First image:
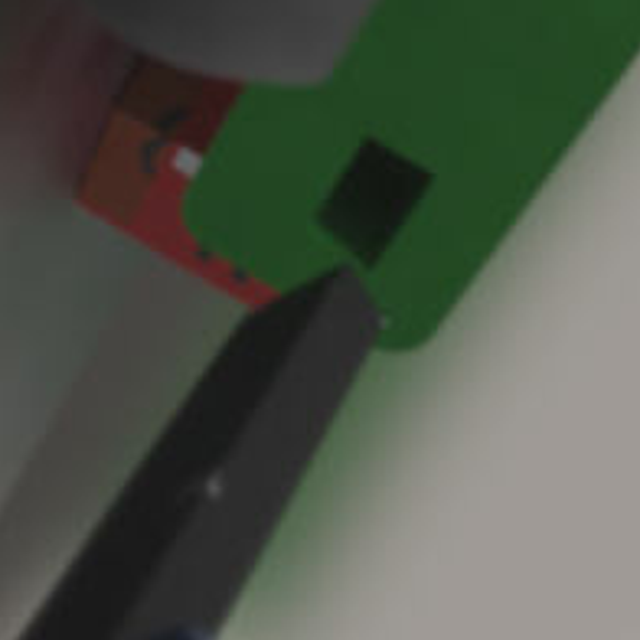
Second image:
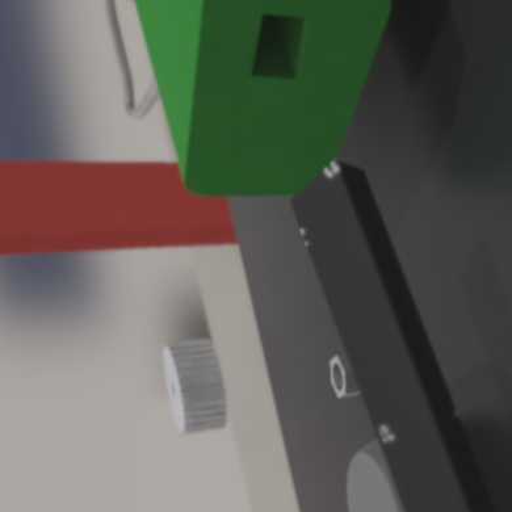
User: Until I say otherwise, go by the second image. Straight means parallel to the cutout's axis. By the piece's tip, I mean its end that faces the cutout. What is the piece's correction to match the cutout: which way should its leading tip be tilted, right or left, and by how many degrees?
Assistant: Right, 3 degrees

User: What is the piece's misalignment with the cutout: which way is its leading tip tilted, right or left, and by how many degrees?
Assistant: Left, 3 degrees

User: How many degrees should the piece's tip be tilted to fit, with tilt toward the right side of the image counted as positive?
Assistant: 3°

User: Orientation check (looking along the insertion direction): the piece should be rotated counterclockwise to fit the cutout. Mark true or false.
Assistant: True

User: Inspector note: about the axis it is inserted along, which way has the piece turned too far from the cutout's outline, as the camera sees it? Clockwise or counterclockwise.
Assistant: clockwise

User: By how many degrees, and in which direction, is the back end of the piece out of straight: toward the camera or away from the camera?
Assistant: 4°, away from the camera

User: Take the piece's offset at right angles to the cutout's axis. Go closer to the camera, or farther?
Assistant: Closer.
